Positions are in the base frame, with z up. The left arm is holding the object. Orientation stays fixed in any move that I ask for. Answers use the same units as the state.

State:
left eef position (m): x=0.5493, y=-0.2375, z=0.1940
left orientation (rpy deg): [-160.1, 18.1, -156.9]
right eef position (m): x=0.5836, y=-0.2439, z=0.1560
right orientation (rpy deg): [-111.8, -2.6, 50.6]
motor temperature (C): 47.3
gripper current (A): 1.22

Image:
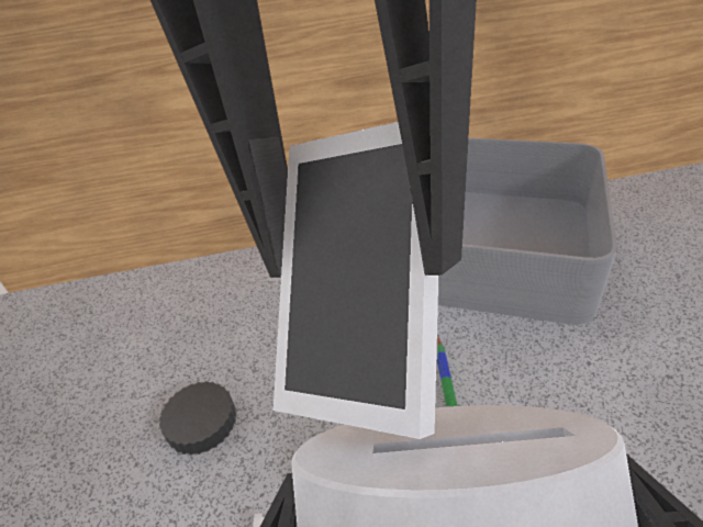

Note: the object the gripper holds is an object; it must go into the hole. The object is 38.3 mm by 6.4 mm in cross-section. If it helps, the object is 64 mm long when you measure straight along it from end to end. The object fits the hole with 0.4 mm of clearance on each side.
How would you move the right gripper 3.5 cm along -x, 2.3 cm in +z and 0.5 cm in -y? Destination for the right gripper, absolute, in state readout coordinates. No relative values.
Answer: x=0.5486, y=-0.2489, z=0.1790
